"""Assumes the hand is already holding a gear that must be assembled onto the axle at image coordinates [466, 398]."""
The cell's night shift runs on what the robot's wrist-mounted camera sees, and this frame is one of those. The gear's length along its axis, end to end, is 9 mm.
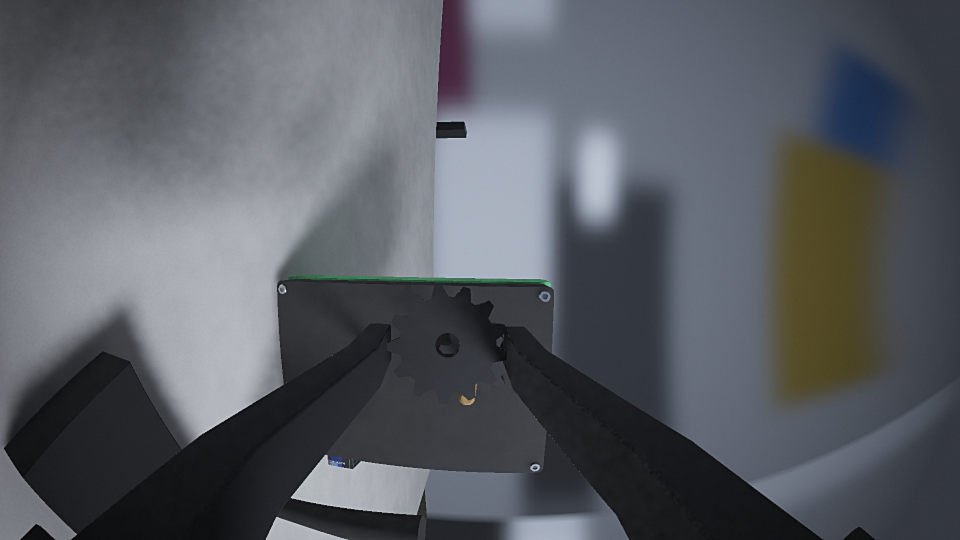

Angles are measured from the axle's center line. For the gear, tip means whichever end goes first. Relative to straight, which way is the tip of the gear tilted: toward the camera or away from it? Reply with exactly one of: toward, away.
away

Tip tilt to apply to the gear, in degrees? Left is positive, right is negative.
-5°

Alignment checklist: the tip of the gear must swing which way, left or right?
right

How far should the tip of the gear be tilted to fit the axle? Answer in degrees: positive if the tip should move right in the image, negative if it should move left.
+5°

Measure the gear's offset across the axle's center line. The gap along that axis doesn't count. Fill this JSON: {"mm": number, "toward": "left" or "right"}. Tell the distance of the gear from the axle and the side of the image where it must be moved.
{"mm": 14, "toward": "right"}

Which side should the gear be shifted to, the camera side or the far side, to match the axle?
The far side, 24 mm.
